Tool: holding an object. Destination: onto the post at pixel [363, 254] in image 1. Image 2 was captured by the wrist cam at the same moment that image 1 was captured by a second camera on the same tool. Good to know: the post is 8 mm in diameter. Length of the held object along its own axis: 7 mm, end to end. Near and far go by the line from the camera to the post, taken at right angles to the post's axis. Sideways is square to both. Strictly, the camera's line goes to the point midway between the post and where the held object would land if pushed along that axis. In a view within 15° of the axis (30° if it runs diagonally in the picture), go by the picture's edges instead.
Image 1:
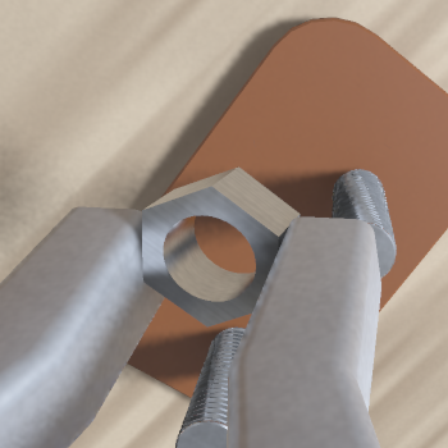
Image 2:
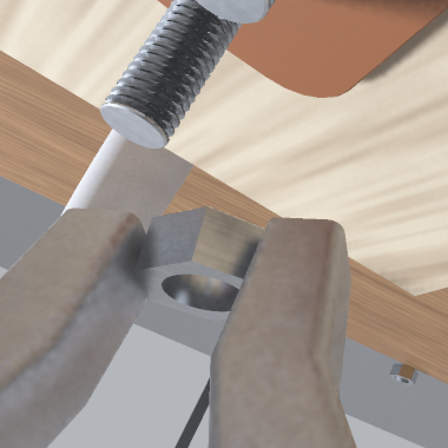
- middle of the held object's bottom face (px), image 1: [236, 234]
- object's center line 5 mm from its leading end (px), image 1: [217, 252]
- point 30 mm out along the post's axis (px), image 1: [373, 374]
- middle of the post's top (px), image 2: [133, 128]
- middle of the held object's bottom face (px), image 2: [219, 240]
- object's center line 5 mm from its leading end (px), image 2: [208, 279]
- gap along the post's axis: 8 mm
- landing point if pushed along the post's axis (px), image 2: [250, 183]
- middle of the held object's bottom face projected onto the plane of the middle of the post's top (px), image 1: [246, 212]
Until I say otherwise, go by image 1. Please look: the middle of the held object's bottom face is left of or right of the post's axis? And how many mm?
left, 14 mm
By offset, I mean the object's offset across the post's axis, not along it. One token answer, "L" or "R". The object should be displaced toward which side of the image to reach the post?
R
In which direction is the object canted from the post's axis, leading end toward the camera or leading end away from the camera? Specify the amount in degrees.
toward, 6 deg
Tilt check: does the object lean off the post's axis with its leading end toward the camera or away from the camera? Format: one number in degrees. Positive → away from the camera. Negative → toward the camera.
-6
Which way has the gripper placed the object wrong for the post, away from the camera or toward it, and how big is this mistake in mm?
Toward the camera, 3 mm.
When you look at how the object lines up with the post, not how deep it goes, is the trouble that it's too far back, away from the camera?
No
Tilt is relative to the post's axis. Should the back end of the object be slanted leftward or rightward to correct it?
It should be slanted rightward.
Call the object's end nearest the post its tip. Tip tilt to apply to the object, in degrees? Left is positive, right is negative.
+13°
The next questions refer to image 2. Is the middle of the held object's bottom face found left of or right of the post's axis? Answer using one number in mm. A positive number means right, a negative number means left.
14
